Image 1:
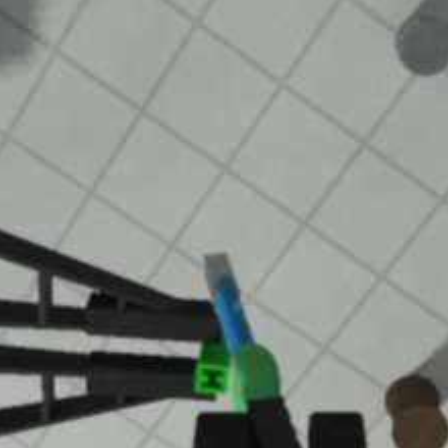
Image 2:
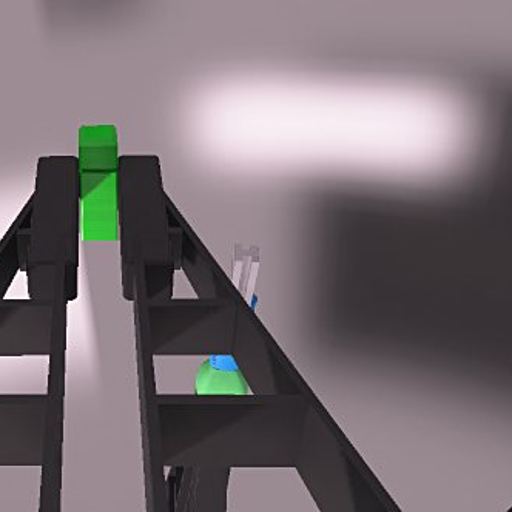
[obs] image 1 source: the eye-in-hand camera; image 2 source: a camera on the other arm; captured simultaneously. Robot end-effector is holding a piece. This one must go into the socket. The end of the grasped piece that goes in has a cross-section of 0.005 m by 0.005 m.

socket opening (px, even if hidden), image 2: (99, 229)
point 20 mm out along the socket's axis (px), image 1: (205, 424)
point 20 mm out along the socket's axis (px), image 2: (100, 300)
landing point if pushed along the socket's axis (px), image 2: (249, 230)
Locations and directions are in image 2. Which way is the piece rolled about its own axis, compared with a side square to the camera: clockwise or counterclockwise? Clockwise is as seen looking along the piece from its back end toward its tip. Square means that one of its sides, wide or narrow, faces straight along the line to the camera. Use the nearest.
clockwise
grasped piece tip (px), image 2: (246, 252)
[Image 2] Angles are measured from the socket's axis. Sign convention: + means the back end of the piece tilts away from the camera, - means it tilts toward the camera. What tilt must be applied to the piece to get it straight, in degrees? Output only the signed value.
-11
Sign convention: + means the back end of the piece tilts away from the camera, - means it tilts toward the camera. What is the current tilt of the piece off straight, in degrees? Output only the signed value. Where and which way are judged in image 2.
+11
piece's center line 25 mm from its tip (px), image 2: (233, 321)
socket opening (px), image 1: (212, 379)
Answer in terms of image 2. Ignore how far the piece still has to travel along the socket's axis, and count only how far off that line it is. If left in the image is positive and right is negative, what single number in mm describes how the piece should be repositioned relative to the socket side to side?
+31.6 mm
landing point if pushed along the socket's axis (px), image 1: (217, 253)
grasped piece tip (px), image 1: (215, 263)
